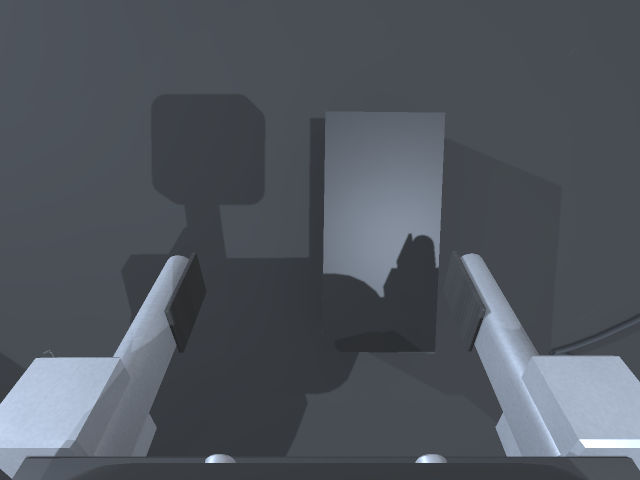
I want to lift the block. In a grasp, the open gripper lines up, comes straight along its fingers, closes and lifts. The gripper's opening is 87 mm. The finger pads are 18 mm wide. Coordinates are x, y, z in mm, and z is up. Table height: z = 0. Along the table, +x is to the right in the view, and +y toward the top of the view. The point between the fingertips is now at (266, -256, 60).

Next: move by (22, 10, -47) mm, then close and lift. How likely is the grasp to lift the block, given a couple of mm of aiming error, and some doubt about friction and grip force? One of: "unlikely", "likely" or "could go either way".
likely

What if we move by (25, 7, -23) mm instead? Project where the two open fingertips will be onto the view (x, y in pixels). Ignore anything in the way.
(280, 245) and (489, 244)

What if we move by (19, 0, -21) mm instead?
(264, 263) and (474, 262)
